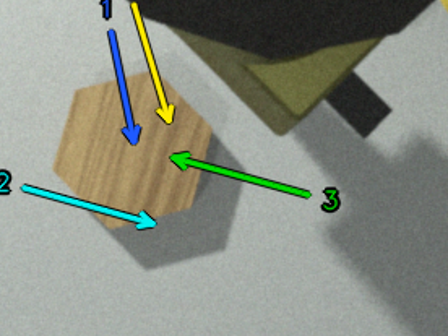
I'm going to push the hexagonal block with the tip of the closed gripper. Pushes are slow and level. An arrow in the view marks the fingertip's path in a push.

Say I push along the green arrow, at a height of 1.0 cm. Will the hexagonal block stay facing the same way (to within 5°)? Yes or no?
Yes

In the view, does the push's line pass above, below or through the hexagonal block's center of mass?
Through it

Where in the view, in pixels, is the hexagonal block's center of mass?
[134, 150]

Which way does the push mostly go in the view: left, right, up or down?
left
